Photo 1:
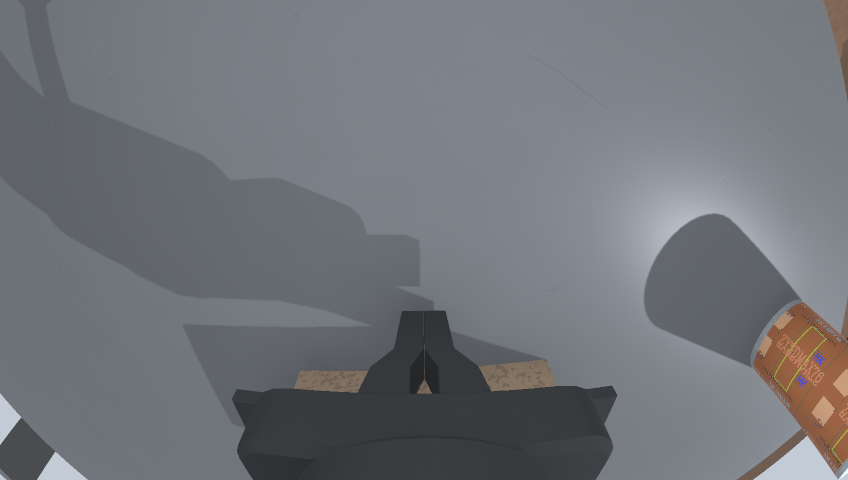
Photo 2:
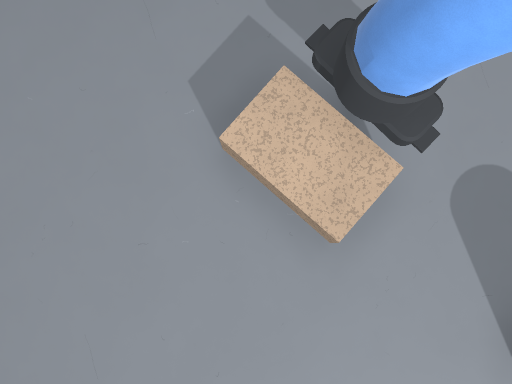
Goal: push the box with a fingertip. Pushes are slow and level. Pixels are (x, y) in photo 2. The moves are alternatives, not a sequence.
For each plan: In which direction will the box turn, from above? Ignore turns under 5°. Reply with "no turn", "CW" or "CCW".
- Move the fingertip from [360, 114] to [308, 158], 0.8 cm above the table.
no turn
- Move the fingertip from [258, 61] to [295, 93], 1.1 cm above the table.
CW
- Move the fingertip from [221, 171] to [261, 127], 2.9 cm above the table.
CW
